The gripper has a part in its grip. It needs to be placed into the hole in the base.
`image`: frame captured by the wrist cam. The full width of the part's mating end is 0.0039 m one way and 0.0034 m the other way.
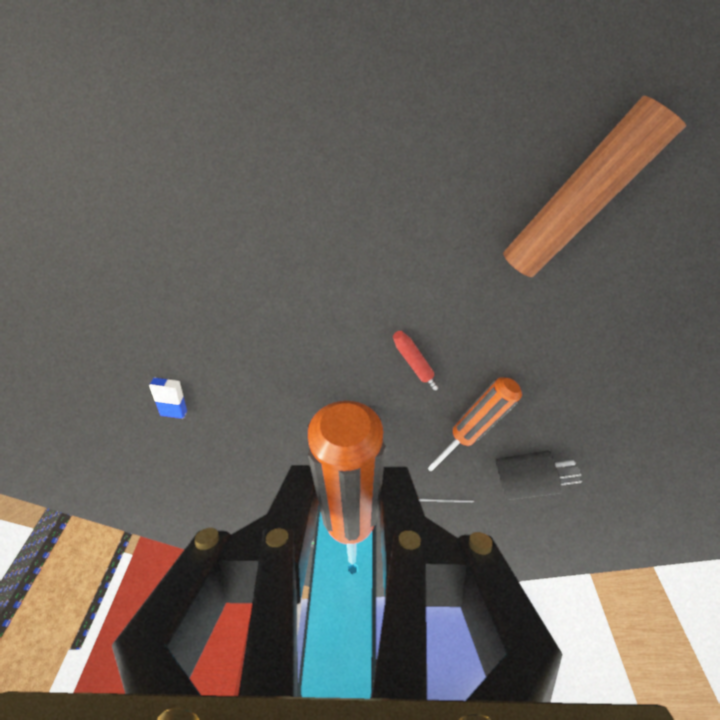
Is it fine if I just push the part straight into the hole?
Yes. It's lined up and straight, so push it straight in.
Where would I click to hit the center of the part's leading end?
(352, 559)
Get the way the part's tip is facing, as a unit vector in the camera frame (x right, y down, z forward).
[0.00, 0.68, 0.74]
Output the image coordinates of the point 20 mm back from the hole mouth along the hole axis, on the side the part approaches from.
(352, 557)
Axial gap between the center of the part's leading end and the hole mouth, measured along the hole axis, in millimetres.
Can't tell exactly from nearly end-on: probably 3 to 24 mm. A side view would settle it.
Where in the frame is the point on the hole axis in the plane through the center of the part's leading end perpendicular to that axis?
(352, 560)
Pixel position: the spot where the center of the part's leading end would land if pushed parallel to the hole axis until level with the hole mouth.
(352, 568)
